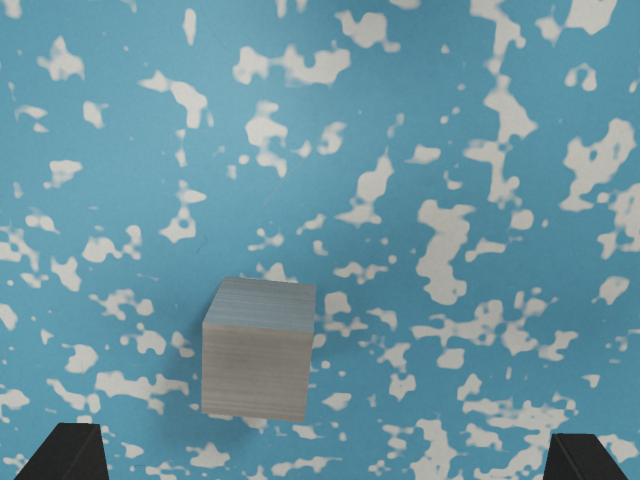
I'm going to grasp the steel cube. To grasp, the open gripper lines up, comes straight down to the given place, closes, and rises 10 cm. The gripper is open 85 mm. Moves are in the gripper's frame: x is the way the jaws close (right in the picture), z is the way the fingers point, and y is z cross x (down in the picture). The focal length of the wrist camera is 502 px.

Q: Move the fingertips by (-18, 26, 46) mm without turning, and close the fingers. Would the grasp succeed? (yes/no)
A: no

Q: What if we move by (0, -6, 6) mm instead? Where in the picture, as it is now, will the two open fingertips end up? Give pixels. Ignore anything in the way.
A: (116, 415) and (535, 424)

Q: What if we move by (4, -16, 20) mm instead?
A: (153, 339) and (535, 346)
